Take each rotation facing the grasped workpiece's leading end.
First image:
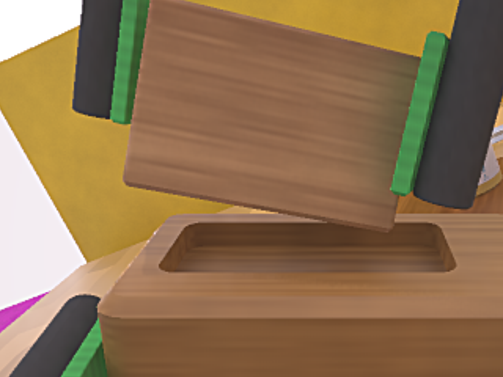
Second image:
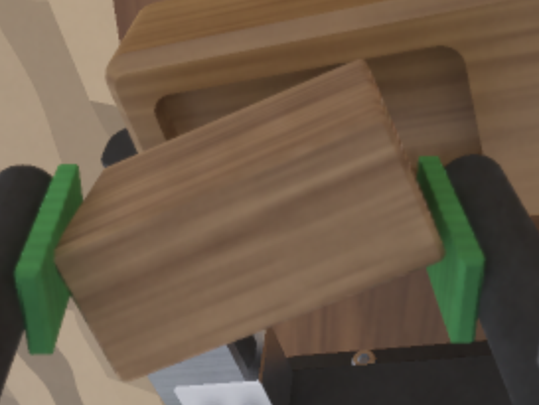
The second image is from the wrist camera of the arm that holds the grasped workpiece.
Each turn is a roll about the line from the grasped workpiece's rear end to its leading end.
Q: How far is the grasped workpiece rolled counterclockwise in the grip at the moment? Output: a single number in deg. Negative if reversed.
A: -24
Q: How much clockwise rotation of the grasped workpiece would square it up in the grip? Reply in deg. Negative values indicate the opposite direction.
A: -24
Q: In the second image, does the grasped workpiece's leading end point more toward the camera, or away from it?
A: Away
